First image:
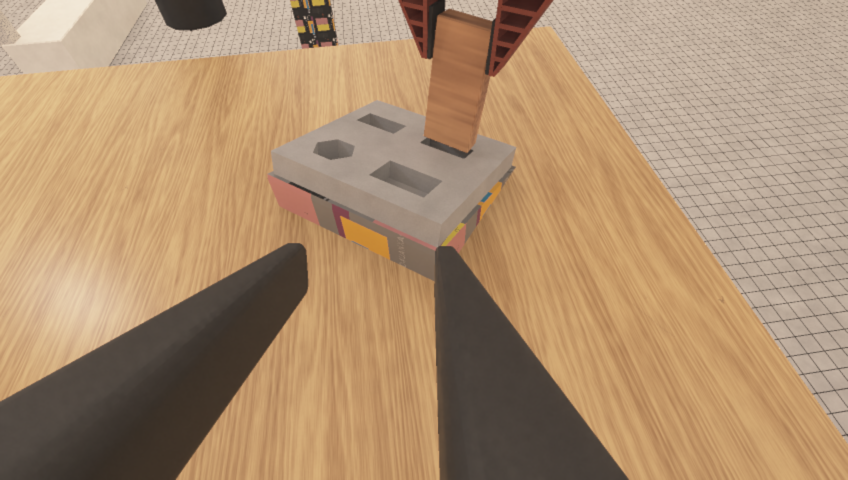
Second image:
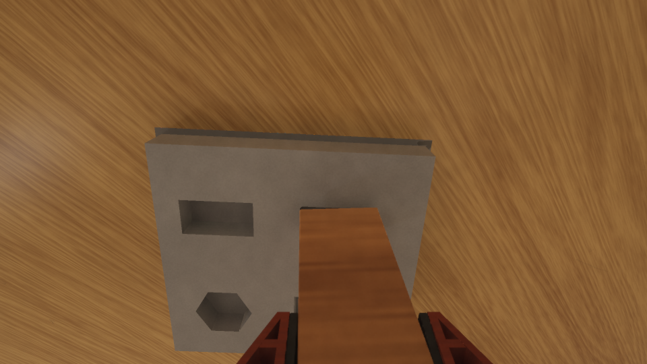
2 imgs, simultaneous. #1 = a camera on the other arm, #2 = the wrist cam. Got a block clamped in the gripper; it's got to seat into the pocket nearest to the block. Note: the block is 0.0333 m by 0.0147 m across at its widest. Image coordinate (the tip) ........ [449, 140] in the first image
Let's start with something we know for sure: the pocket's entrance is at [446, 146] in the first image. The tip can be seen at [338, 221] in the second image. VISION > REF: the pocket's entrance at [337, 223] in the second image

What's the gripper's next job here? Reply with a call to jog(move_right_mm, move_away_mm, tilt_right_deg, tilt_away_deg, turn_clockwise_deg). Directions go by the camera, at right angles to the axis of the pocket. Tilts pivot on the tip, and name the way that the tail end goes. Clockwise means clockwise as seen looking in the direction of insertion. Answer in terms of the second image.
jog(-0.3, 3.0, -3, -7, 3)
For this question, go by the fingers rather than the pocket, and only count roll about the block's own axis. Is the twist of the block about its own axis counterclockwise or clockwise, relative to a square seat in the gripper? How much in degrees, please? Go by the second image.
0°
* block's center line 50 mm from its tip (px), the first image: [461, 68]
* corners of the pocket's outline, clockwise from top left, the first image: [419, 142], [430, 135], [474, 150], [464, 159]
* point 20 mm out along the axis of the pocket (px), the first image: [451, 118]
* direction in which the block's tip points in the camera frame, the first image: [-0.10, 0.68, 0.72]
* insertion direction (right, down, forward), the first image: [-0.10, 0.77, 0.63]
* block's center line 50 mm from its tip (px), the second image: [353, 313]
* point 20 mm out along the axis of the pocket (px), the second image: [339, 248]
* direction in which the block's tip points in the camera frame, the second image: [-0.05, -0.46, 0.88]
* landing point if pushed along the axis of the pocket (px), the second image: [337, 217]
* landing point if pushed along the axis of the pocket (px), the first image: [448, 144]
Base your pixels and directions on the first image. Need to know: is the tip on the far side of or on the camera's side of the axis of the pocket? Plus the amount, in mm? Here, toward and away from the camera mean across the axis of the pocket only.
far side, 2.8 mm
